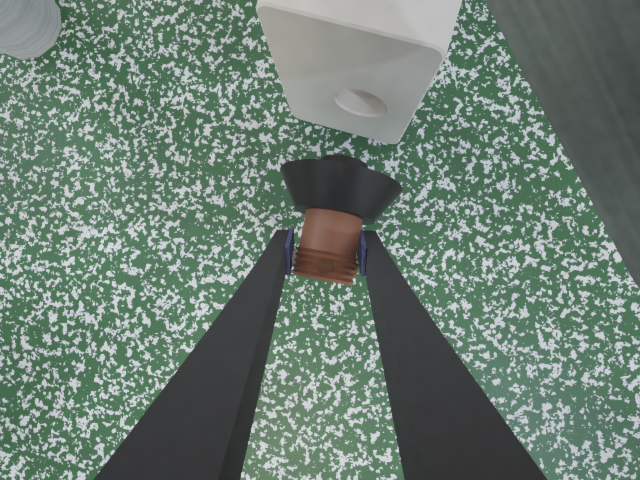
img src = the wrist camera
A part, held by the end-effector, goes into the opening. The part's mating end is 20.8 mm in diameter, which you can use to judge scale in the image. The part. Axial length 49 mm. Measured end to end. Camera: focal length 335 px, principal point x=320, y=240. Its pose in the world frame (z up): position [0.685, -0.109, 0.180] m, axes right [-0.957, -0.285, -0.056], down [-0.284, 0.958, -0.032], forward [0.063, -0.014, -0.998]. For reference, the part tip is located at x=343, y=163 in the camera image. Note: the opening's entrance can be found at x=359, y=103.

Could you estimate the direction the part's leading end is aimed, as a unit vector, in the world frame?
[0.11, -0.99, -0.07]

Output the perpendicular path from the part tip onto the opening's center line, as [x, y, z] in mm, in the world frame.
[0.9, 0.0, -1.9]

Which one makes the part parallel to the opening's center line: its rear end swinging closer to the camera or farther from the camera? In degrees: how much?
4 degrees farther

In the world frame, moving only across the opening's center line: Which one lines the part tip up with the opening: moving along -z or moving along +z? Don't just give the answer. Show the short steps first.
Move right ≈ -0.8 mm, along [-1.00, 0.00, -0.06]
Move farther from the camera ≈ 1.9 mm, along [0.06, 0.00, -1.00]
z: -0.8 × -0.06 + 1.9 × -1.0 = -1.9 mm
Answer: -z
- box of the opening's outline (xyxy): [335, 89, 384, 116]
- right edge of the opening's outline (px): x=384, y=111
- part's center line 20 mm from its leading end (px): x=335, y=210
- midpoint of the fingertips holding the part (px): x=325, y=241
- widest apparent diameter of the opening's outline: 51 px
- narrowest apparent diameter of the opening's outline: 23 px
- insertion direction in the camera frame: [0.29, -0.96, 0.01]
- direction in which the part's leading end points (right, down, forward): [0.19, -0.98, 0.09]
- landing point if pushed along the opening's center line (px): x=362, y=102
